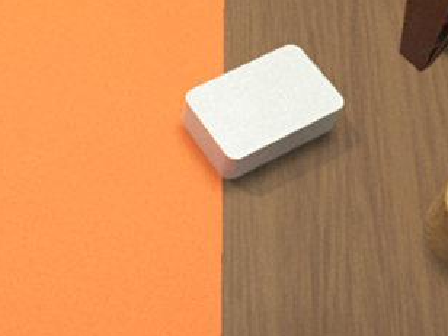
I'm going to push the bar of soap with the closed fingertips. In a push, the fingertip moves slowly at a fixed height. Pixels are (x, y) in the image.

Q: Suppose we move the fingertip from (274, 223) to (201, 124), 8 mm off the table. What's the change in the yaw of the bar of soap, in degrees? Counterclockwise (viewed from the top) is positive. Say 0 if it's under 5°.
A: -41
